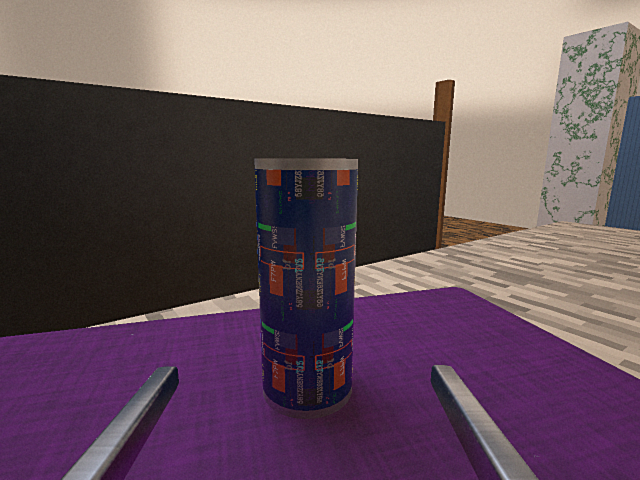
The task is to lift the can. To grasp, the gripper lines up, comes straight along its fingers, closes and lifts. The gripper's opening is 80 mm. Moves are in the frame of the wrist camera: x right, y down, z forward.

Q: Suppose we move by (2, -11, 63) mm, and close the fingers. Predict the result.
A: A finger catches its edge, and pushes it aside.
